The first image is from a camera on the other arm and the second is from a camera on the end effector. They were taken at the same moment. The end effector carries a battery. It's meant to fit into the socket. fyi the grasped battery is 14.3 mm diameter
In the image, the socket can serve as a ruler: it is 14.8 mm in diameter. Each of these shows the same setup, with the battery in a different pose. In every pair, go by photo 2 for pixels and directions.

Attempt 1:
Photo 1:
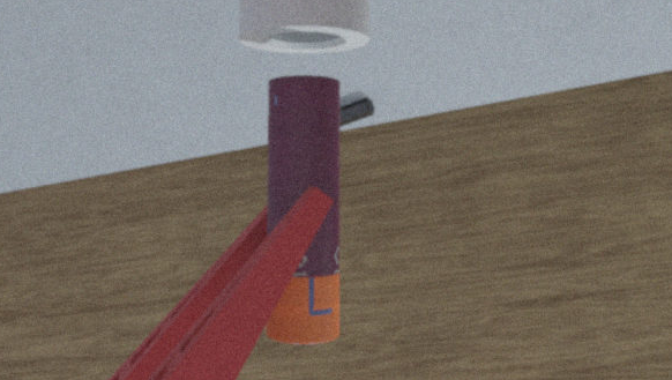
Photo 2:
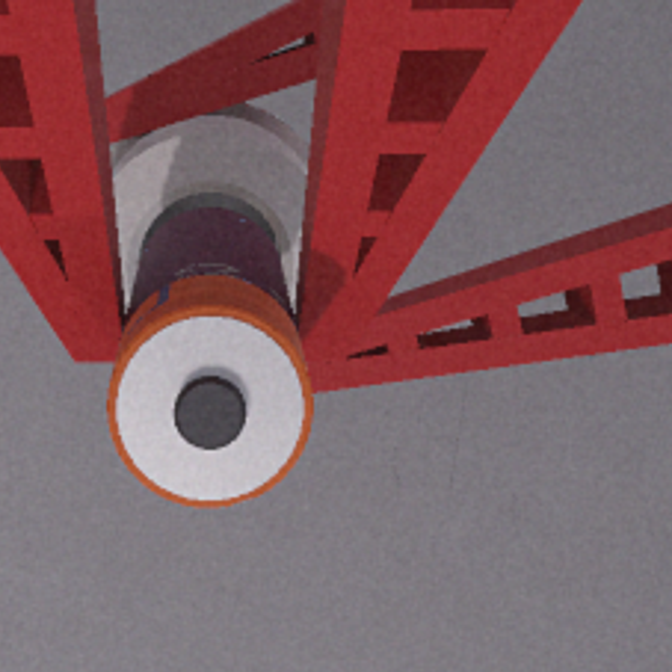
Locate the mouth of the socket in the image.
(209, 268)

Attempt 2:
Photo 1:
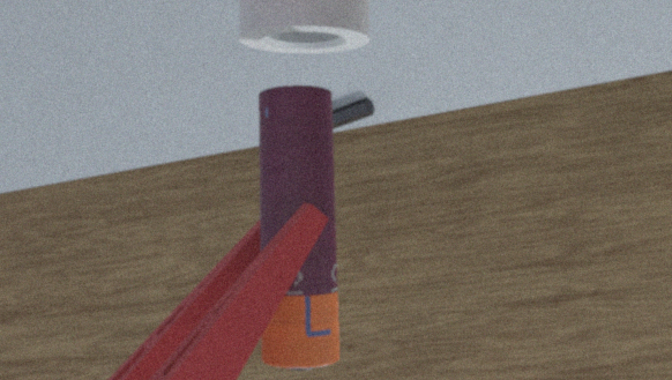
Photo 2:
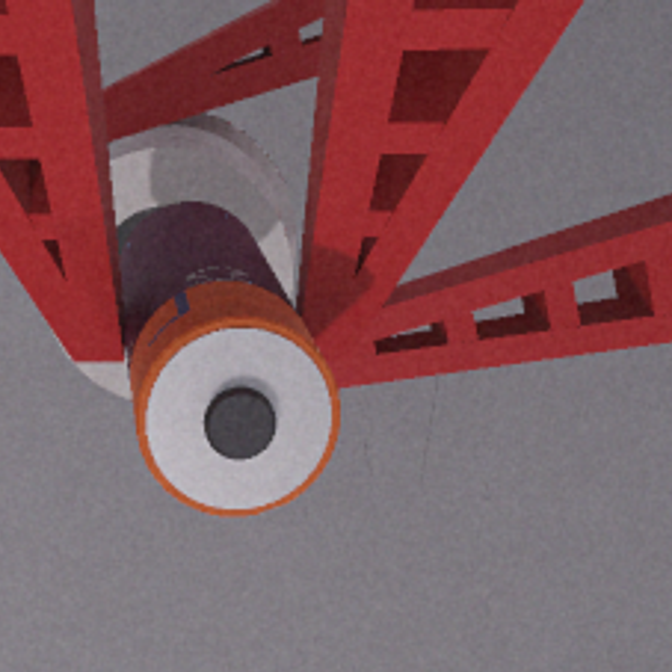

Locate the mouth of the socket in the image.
(166, 280)

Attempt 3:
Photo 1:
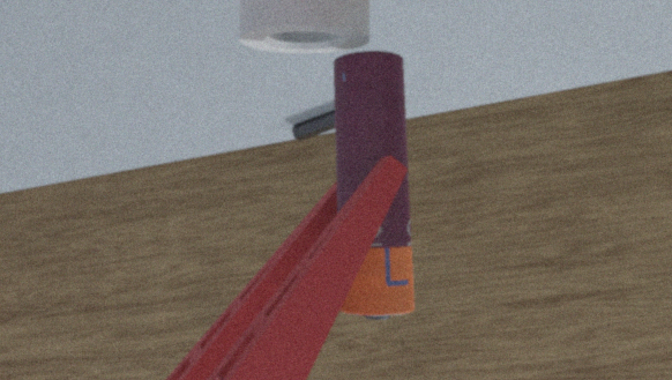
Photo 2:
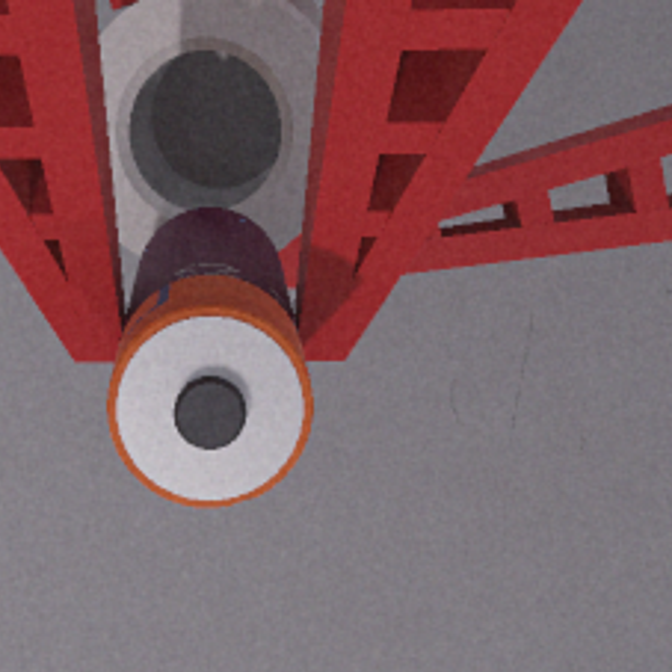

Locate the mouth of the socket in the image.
(203, 133)

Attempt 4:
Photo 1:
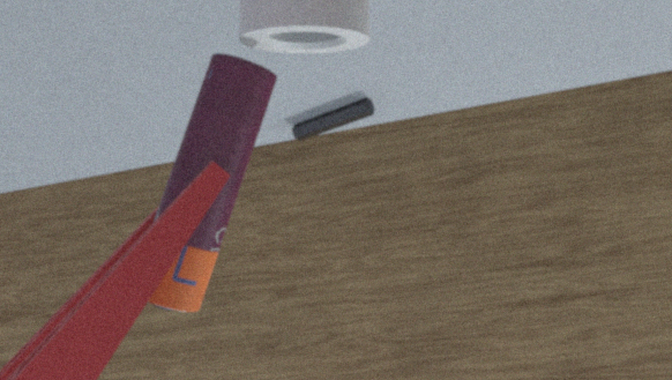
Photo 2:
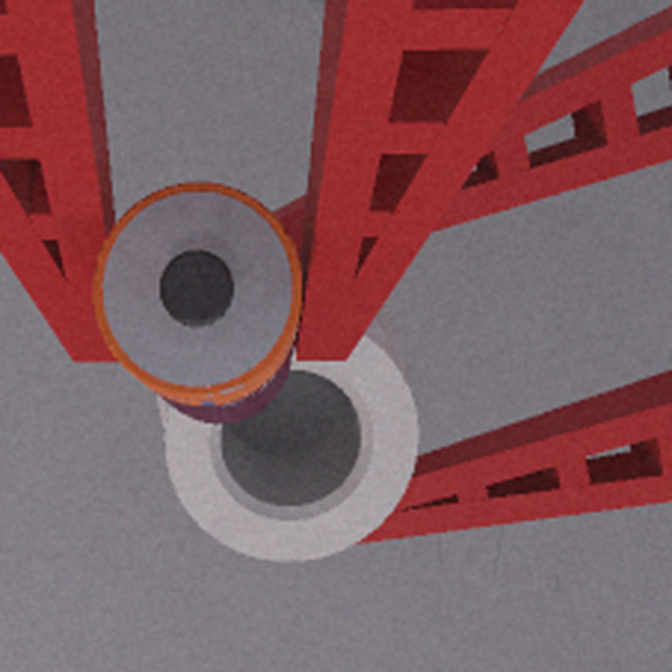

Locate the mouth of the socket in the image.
(291, 442)
